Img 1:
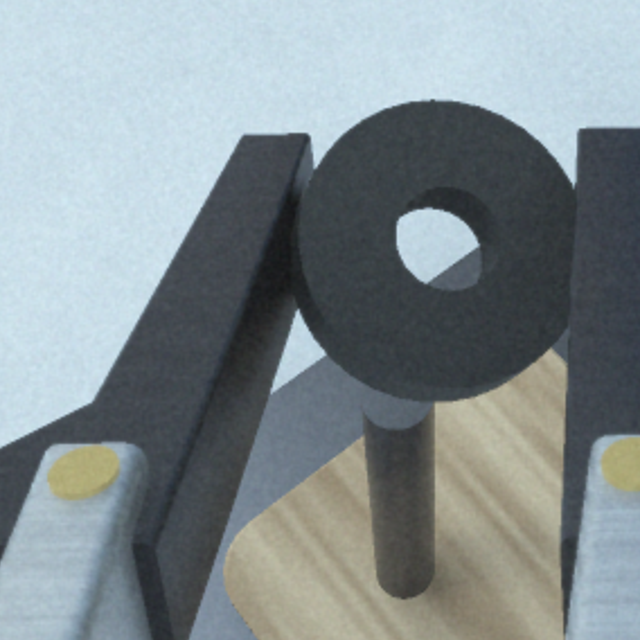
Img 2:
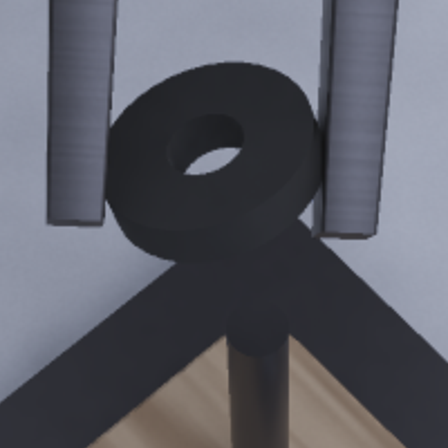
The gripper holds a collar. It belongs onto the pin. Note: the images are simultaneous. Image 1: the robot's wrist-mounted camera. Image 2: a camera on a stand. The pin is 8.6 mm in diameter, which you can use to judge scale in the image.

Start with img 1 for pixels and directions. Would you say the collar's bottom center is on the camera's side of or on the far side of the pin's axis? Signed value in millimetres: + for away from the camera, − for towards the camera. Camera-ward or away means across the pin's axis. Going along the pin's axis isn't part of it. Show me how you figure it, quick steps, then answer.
Img 1: bottom at [431, 258], pin at [397, 395]
Img 2: bottom at [220, 178], pin at [257, 328]
Let g be the gap along the axis, d the offset away from img 1's camera, and s the offset to the right in img 1
s ≈ 4.0 mm
In img 1 it looks 12.5 mm out along the axis: 0.44 g + 0.9 d - 0.02 s = 12.5
In img 2 it looks 18.8 mm out along the axis: 0.44 g - 0.9 d - 0.06 s = 18.8
Solving: g = 35.9 mm, d = -3.6 mm
So: -3.6
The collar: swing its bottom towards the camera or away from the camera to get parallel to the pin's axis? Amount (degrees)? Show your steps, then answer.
Bottom at [431, 258]
10 mm back along its center line: [458, 225]
If it were straight, that would be at [431, 200]
The difference has a component of 22.7 px towards the camera
At about 9.34 px/mm, that's 22.7 / 9.34 = 2.4 mm
Its rear end leans asin(2.4 / 10) = 14° that way, so its bottom points away from the camera
So: 14° towards
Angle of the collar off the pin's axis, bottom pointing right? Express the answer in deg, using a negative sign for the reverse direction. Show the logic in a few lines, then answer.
Bottom at [431, 258]
10 mm back along its center line: [458, 225]
If it were straight, that would be at [431, 200]
The difference has a component of 26.0 px right
At about 11.05 px/mm, that's 26.0 / 11.05 = 2.4 mm
Its rear end leans asin(2.4 / 10) = 14° that way, so its bottom points left
So: -14
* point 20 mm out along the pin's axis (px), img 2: [256, 259]
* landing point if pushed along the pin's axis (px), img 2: [225, 308]
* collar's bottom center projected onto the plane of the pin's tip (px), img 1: [432, 421]
